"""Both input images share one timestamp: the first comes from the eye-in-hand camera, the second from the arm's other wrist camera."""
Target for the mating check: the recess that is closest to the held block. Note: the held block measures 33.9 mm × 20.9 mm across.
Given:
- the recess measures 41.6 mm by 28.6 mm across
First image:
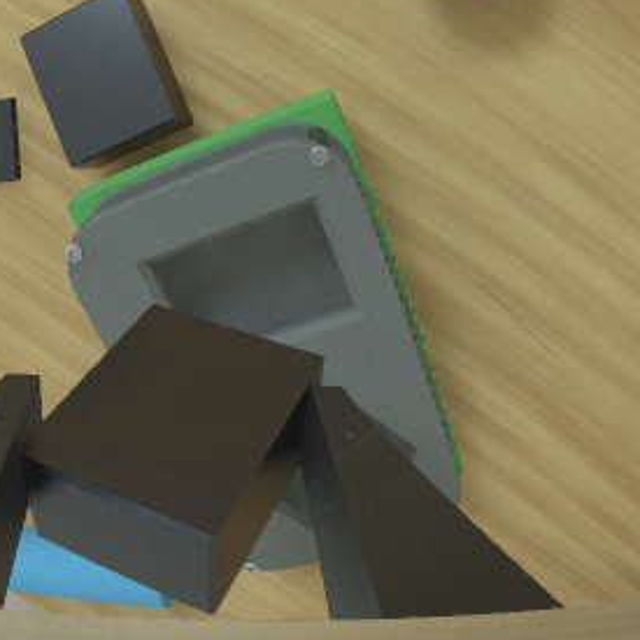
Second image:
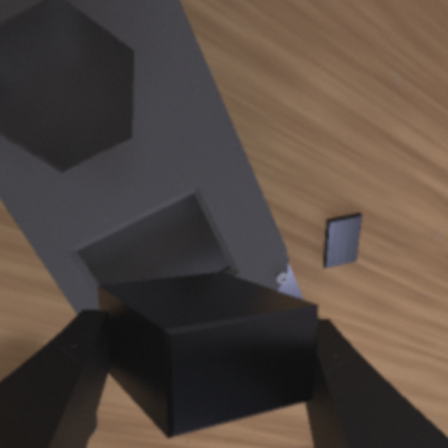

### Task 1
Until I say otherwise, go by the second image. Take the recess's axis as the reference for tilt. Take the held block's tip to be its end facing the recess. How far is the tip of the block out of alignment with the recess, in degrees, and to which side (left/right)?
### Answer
21 degrees, left
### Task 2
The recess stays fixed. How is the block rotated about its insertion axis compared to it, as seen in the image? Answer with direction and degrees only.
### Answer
clockwise 27 degrees
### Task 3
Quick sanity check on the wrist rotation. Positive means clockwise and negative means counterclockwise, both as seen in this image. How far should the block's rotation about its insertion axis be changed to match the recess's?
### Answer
-27°
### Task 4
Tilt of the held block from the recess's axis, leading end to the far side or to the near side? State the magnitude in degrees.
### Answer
9° to the far side
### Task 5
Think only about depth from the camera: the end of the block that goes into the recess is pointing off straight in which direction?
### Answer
Away from the camera
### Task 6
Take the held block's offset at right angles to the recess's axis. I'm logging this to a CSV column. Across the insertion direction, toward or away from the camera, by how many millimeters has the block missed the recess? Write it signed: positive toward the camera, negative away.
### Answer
-1.5
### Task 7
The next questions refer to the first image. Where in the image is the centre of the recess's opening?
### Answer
(252, 290)
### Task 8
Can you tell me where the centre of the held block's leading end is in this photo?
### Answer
(236, 370)
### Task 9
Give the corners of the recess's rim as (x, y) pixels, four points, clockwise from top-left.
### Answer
(146, 267), (313, 205), (356, 313), (197, 366)
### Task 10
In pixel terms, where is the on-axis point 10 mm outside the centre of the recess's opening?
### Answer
(249, 309)
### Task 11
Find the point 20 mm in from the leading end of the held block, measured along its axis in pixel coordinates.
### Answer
(185, 439)
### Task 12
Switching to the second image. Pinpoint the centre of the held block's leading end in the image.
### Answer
(163, 316)
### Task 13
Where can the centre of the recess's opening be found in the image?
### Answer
(156, 262)
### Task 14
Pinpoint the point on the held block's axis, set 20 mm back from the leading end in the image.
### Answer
(196, 337)
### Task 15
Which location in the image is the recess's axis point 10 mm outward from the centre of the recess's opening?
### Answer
(157, 273)
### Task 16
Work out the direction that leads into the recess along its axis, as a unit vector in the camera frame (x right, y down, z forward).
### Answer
[-0.16, -0.39, 0.91]
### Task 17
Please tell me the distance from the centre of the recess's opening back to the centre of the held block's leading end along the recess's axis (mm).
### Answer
38.6
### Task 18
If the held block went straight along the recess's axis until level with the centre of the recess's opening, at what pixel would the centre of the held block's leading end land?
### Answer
(158, 266)
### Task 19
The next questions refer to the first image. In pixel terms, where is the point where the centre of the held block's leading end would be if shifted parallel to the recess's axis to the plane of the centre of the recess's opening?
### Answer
(249, 284)
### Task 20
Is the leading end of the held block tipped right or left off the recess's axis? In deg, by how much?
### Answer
19° right
